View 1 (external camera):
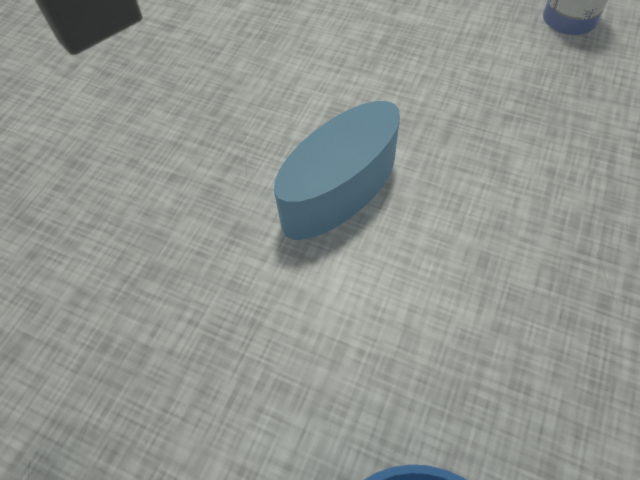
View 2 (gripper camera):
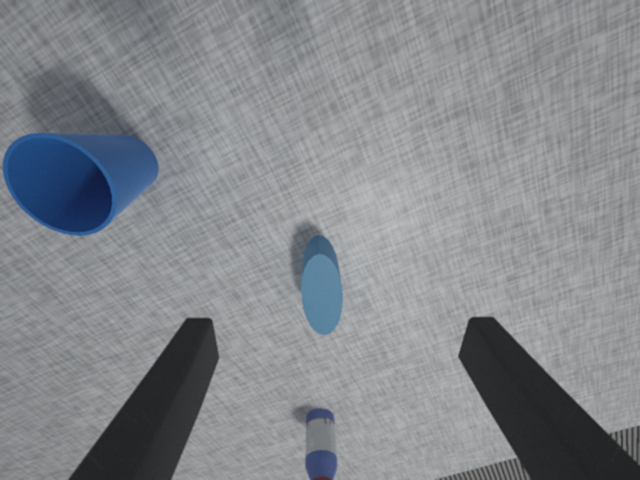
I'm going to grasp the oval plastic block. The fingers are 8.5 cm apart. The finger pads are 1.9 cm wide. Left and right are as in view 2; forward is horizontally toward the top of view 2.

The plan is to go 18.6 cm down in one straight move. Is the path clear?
Yes
